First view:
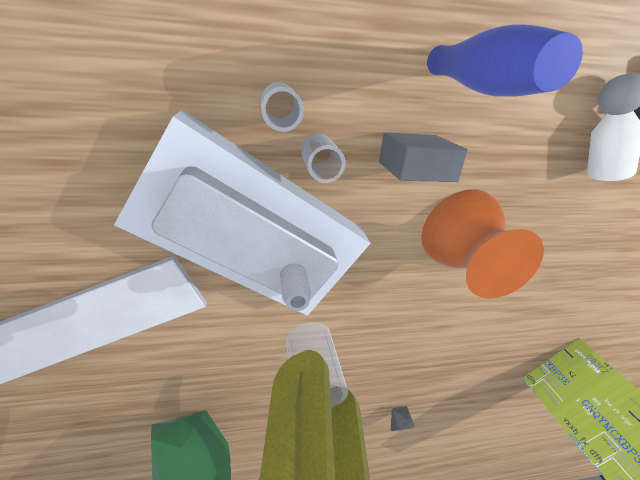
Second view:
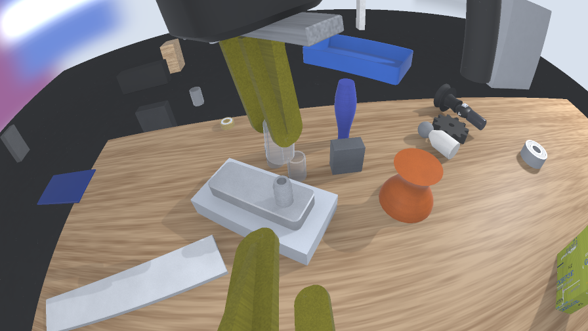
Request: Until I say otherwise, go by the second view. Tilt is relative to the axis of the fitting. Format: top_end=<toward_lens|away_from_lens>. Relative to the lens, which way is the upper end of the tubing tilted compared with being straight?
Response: top_end=toward_lens
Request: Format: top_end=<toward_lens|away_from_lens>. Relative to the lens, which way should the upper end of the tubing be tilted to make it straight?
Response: top_end=away_from_lens
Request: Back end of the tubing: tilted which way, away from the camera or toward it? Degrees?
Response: Toward the camera, 4°
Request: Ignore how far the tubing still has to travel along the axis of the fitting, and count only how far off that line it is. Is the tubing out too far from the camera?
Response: Yes
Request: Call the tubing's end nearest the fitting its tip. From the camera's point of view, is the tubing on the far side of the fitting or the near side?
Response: The far side
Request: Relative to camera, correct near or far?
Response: Near
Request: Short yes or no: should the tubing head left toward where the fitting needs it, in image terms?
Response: Yes
